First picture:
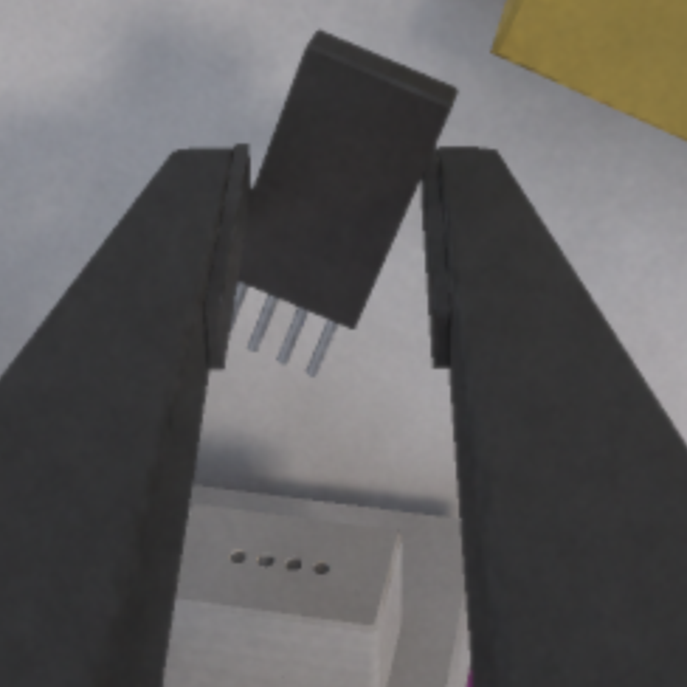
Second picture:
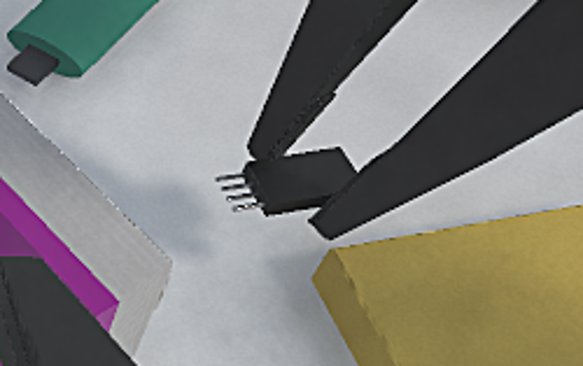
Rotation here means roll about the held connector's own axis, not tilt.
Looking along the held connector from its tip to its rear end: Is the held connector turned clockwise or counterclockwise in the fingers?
Counterclockwise
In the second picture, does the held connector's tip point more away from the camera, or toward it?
Toward
